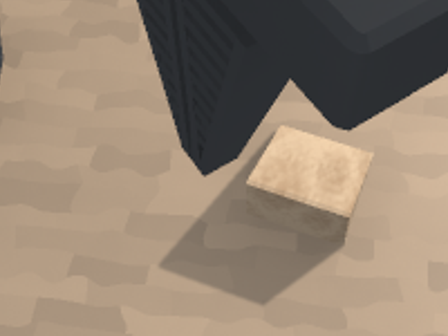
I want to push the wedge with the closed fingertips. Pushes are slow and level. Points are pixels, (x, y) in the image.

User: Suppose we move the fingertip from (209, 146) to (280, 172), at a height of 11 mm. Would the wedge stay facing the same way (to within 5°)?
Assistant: Yes.
